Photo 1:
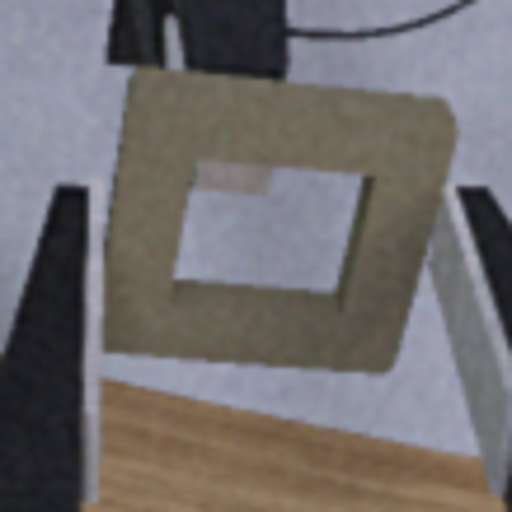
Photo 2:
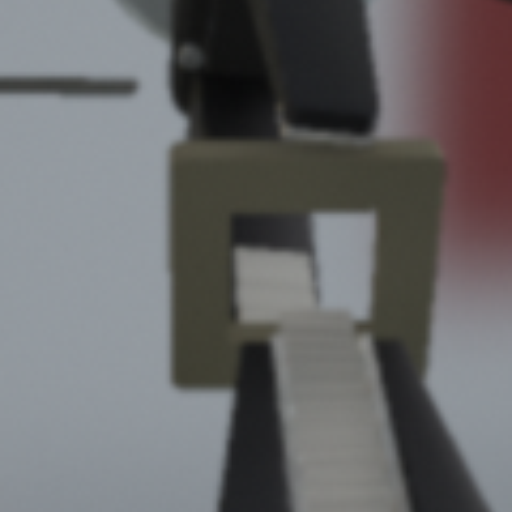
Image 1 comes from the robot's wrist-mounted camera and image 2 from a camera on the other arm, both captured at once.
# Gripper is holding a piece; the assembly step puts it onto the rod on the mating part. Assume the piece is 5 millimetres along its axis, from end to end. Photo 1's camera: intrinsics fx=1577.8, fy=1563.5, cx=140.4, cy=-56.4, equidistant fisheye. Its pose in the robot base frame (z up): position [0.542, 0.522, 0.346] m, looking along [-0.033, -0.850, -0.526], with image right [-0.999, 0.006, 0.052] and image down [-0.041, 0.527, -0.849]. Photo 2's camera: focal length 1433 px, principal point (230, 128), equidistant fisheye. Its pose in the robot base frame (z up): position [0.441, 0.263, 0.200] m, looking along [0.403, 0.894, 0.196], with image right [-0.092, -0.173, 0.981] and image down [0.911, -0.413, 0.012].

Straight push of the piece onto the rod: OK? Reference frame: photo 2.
Yes. It's lined up and straight, so slide it straight on.
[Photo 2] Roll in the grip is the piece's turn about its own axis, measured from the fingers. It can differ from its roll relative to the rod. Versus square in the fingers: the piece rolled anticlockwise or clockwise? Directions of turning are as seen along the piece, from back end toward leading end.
clockwise
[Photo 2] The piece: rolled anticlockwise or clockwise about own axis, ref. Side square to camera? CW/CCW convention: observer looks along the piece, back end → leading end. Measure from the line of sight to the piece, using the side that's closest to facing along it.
anticlockwise
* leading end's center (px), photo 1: (266, 216)
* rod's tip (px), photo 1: (236, 161)
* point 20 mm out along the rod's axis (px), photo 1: (250, 272)
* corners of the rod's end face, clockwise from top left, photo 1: (204, 126), (280, 133), (267, 196), (193, 189)
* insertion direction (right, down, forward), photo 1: [-0.01, -0.41, 0.91]
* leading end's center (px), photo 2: (304, 279)
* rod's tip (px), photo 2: (313, 340)
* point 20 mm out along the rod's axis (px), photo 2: (299, 253)
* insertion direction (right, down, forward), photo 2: [0.04, 0.41, -0.91]
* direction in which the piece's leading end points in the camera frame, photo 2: [0.04, 0.41, -0.91]
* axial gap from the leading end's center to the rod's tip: 9.5 mm
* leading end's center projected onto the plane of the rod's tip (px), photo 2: (311, 321)
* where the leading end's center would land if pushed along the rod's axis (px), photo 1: (259, 166)
